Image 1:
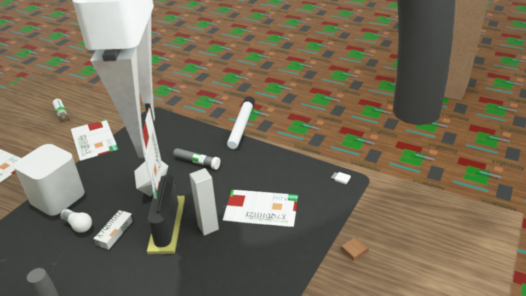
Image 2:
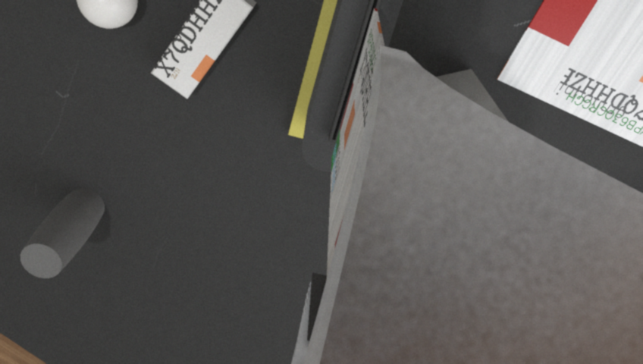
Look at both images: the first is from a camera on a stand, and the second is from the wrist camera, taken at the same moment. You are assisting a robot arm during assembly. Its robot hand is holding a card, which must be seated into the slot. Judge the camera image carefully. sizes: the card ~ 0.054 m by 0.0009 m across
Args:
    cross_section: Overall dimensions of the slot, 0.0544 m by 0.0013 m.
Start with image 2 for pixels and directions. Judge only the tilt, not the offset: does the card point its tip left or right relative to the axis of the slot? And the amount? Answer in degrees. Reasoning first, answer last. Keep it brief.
Tip at [353, 87]
50 mm back along its center line: [355, 152]
If it were straight, that would be at [356, 145]
The difference has a component of 1.7 px left
At about 3.82 px/mm, that's 1.7 / 3.82 = 0.4 mm
Its tail end leans asin(0.4 / 50) = 0° that way
Answer: 0°
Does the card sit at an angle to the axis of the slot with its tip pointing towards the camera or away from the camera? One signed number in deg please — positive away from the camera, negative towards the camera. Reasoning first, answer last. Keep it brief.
If it were straight, the card would be seen about 17° from end-on
It's seen about 20° from end-on
Its tail end leans 20 - 17 = 3° away from the camera, so its tip points towards the camera
Answer: -3
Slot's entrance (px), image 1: [161, 192]
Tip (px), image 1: [159, 183]
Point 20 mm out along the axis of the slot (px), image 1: [158, 179]
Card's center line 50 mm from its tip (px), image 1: [151, 150]
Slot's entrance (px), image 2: [354, 72]
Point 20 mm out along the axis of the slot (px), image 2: [355, 89]
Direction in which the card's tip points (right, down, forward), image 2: [0.03, -0.48, 0.88]
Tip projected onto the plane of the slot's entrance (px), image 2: [352, 74]
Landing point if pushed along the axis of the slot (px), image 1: [161, 193]
